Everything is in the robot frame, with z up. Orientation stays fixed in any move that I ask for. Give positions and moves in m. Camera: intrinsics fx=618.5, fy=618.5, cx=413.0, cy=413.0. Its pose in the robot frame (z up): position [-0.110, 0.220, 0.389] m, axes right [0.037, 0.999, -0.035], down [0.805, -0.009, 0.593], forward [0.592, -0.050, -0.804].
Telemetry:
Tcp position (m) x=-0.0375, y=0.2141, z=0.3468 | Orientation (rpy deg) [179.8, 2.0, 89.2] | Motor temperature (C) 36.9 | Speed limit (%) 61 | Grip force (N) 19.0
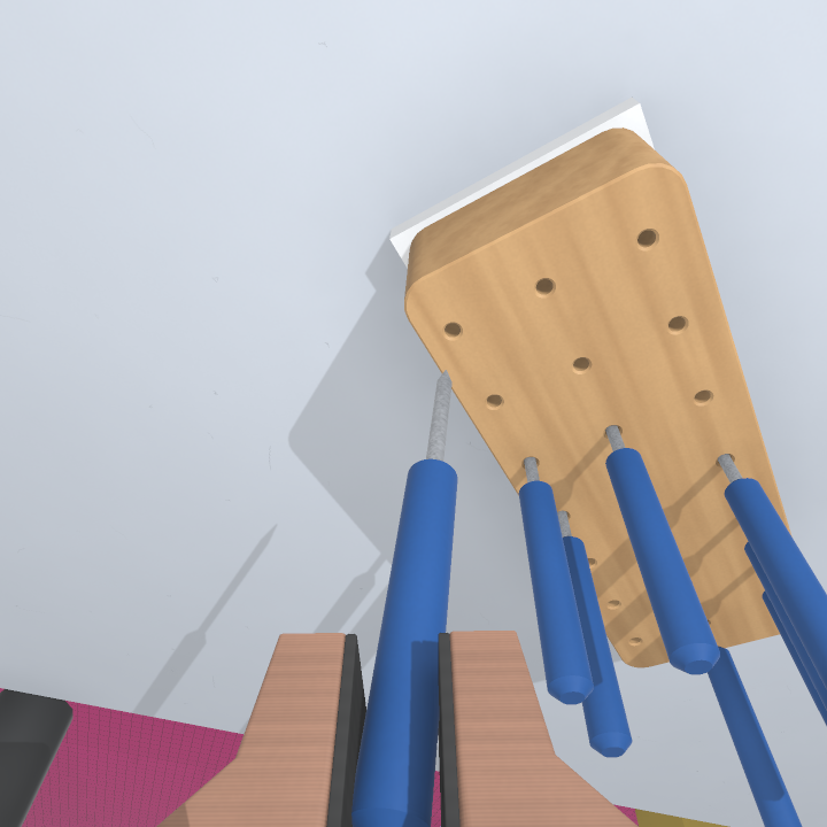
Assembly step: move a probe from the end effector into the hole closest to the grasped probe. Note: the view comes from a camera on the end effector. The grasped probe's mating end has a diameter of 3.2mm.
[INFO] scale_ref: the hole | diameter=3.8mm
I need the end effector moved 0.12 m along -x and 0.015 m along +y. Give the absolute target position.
x=-0.1575, y=0.2291, z=0.3468
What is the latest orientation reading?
[179.8, 2.0, 89.2]
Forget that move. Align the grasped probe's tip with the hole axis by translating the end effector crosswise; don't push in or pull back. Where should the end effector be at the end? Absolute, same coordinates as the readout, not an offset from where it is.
x=-0.0382, y=0.2158, z=0.3468
